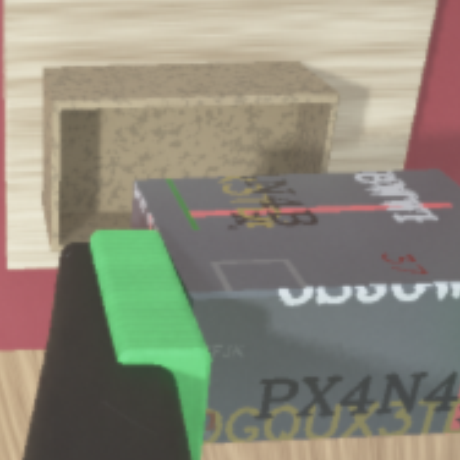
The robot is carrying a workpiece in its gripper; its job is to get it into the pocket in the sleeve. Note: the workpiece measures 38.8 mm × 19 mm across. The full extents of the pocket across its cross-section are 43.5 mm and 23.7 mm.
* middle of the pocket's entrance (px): (190, 176)
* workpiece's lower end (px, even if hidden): (275, 241)
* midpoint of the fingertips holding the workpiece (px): (325, 320)
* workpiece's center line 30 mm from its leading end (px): (362, 363)
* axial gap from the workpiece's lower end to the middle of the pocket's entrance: 3.62 cm
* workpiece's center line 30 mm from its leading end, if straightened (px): (354, 354)
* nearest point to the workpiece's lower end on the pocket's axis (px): (244, 267)
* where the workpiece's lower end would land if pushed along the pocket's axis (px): (214, 154)
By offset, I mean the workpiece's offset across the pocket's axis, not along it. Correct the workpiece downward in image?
Yes
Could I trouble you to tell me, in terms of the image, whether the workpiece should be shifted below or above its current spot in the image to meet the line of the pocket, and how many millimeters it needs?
Below, 3.8 mm
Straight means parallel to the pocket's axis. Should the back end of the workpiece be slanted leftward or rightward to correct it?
It should be slanted leftward.
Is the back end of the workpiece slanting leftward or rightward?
It slants rightward.
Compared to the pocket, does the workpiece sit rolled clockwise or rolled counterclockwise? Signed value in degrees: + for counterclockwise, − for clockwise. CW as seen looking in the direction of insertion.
0
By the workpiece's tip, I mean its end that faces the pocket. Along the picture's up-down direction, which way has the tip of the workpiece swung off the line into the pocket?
Upward
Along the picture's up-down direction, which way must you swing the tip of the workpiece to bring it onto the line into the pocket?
Downward
